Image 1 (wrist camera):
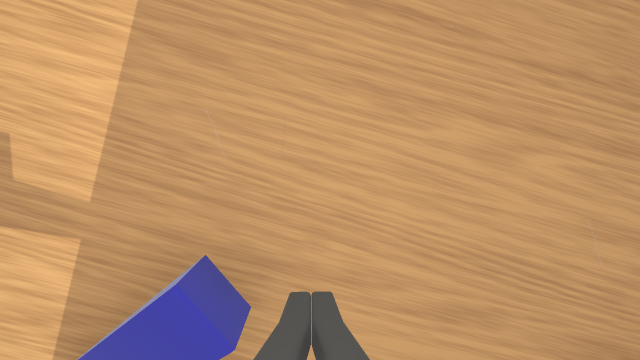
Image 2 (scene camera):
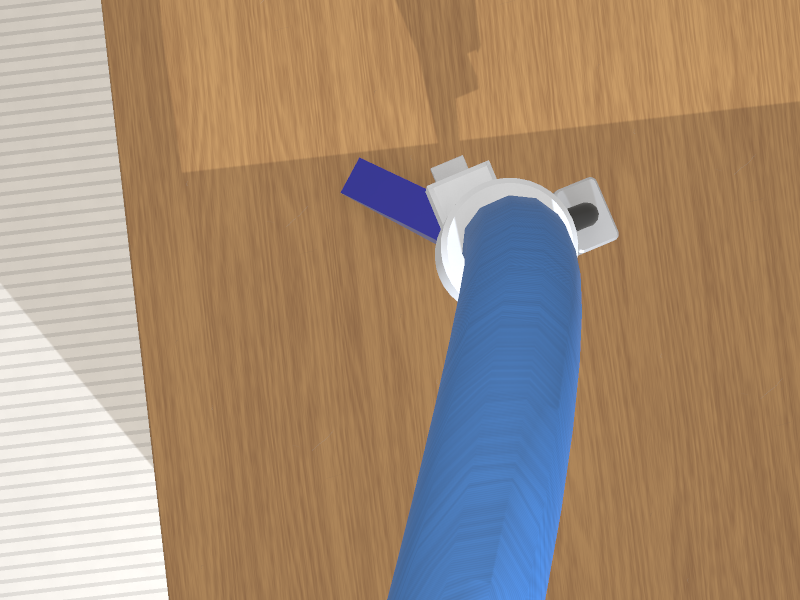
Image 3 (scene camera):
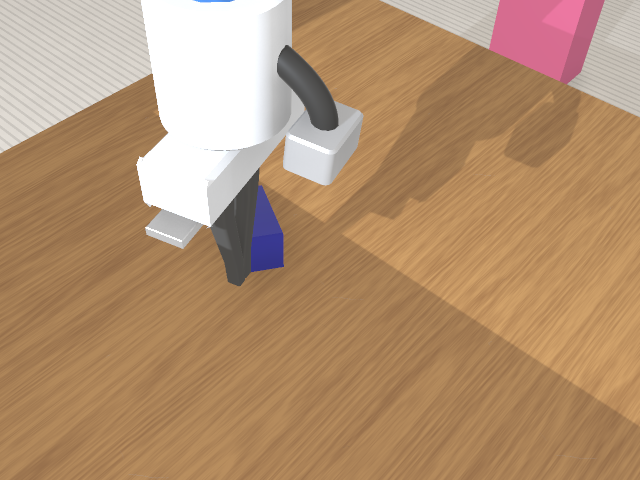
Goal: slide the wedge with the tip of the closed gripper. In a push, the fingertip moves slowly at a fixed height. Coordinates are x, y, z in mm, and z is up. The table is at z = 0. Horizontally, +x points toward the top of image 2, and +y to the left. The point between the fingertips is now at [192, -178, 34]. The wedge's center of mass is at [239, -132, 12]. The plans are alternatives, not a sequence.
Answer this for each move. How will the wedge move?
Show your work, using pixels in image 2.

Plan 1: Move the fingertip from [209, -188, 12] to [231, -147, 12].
Center of mass: [411, 206]
Path: [483, 245] to [431, 217]
The line of the push goes through the center of mass.
That leaves almost no lever to turn it.
Answer: It slides along with almost no turn.

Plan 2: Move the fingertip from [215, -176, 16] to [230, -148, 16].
Center of mass: [411, 206]
Path: [469, 237] to [432, 217]
The line of the push goes through the center of mass.
That leaves almost no lever to turn it.
Answer: It slides along with almost no turn.

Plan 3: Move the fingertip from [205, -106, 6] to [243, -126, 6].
Center of mass: [411, 206]
Path: [378, 250] to [403, 203]
Looking along the push, its line passes 8 mm left of the center of mass.
Pushing on the left turns it clockwise.
Answer: It slides, and turns clockwise by about 30° (seen from above).

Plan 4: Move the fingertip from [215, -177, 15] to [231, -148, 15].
Center of mass: [411, 206]
Path: [469, 237] to [431, 217]
The line of the push goes through the center of mass.
That leaves almost no lever to turn it.
Answer: It slides along with almost no turn.

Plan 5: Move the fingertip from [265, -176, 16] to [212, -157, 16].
Center of mass: [411, 206]
Path: [468, 171] to [443, 241]
Looking along the push, its line passes 32 mm left of the center of mass.
Pushing on the left turns it clockwise.
Answer: It slides, and turns clockwise by about 35° (seen from above).

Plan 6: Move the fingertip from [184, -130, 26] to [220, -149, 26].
Center of mass: [411, 206]
Path: [409, 276] to [434, 229]
Looking along the push, its line passes 24 mm right of the center of mass.
Pushing on the right turns it counterclockwise.
Answer: It slides, and turns counterclockwise by about 15° (seen from above).
